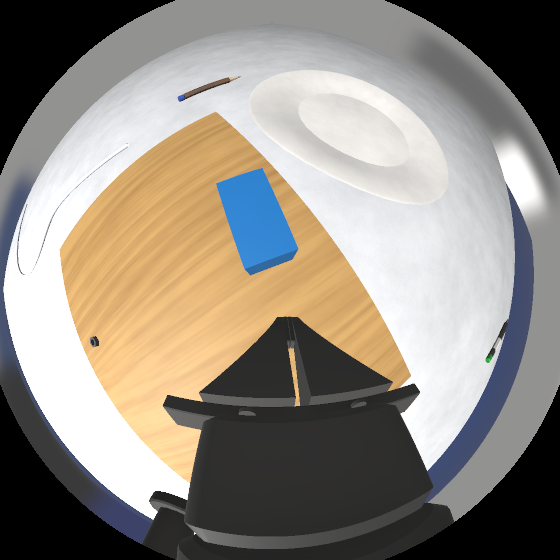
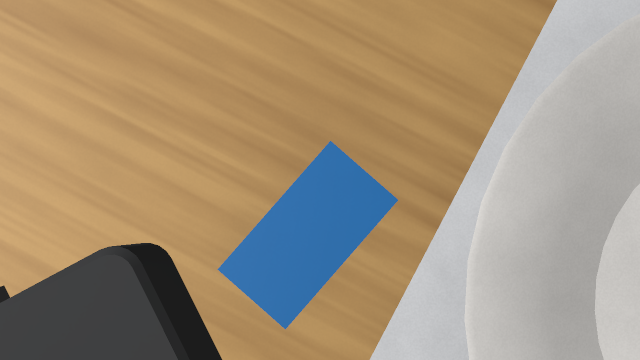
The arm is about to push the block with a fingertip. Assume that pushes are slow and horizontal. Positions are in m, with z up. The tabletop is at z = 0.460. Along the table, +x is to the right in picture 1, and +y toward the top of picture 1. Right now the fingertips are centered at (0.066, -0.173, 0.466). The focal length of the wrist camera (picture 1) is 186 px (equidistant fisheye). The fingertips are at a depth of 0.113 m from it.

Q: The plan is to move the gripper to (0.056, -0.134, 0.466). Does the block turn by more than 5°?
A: No

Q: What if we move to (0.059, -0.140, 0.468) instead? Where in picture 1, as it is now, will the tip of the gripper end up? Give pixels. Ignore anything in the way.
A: (277, 266)
